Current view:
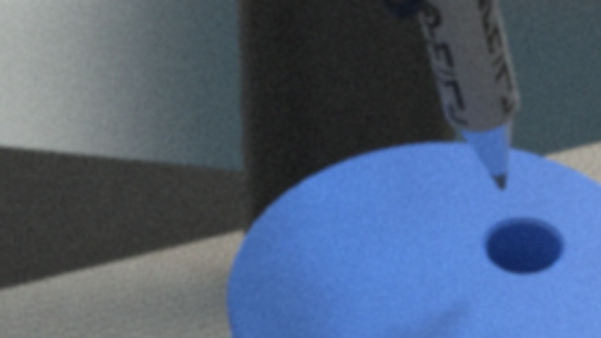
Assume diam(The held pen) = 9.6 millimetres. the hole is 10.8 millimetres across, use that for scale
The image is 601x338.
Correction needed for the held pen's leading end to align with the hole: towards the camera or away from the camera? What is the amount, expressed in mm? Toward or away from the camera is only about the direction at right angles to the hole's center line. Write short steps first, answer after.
Leading end at [502, 187], hole at [523, 245]
Gap along the axis ≈ 13.1 mm
Pushed straight in, it lands at [501, 258]
Its miss has a component of 13.9 px towards the camera
Scale that way ≈ 4.84 px/mm
Offset = 13.9 / 4.84 = 2.9 mm
=> Away, 2.9 mm

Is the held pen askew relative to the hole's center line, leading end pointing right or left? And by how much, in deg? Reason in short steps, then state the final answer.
Leading end at [502, 187]
20 mm back along its center line: [474, 75]
If it were straight, that would be at [504, 68]
The difference has a component of 29.3 px left
At about 7.9 px/mm, that's 29.3 / 7.9 = 3.7 mm
Its rear end leans asin(3.7 / 20) = 11° that way, so its leading end points right
=> Right, 11°

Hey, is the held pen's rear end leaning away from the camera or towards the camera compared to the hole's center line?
Towards
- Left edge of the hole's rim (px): [485, 244]
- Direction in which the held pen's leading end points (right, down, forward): [0.15, 0.65, 0.74]
